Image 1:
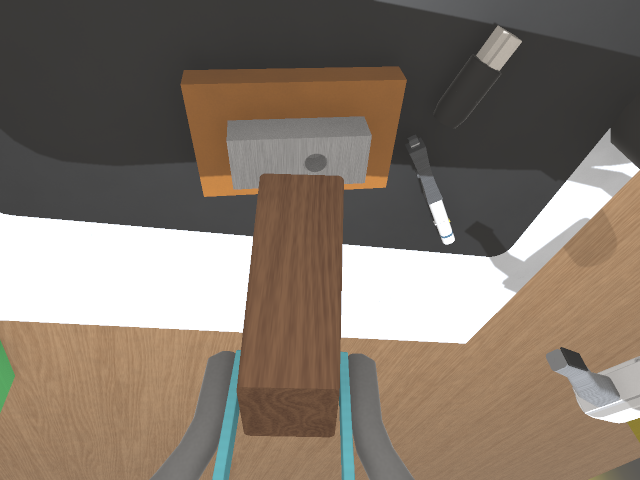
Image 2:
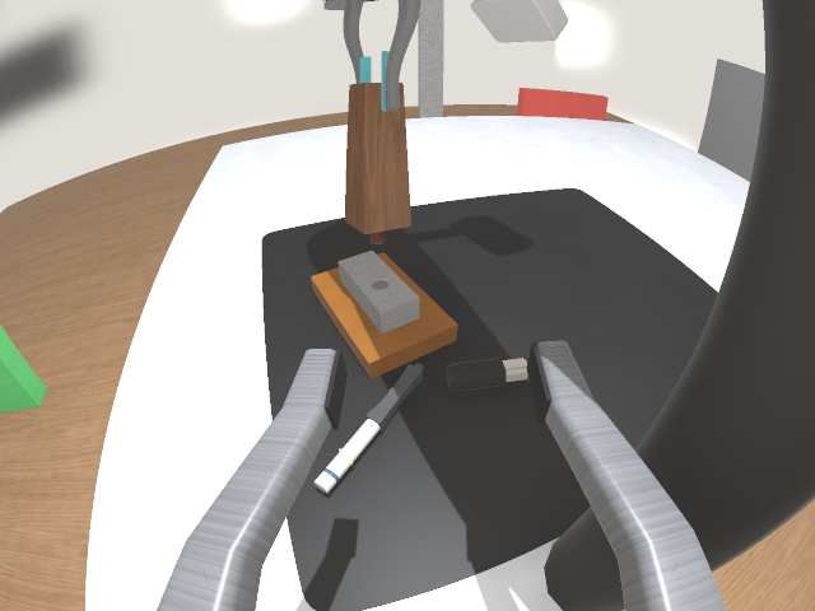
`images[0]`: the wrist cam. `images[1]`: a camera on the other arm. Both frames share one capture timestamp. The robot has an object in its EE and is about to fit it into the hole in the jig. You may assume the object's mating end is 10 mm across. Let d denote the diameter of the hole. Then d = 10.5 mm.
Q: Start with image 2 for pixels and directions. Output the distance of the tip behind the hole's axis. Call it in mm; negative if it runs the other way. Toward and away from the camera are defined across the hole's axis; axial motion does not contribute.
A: 10.1
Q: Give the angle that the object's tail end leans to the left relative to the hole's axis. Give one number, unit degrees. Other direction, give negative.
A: -2
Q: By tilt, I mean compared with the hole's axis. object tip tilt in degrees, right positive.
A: -2
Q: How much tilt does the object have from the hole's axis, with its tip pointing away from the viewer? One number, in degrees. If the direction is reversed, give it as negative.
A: -10
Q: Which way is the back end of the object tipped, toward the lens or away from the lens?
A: Away from the lens
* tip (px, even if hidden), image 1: x=302, y=192
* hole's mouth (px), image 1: x=316, y=164
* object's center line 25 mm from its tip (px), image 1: x=300, y=229
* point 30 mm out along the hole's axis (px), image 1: x=324, y=205
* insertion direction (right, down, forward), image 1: [-0.12, -0.71, 0.69]
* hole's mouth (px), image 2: x=379, y=284
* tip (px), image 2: x=377, y=241
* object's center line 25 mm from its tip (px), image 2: x=377, y=203
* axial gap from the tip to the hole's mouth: 26.0 mm
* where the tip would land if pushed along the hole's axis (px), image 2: x=380, y=275
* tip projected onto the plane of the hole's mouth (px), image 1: x=297, y=156
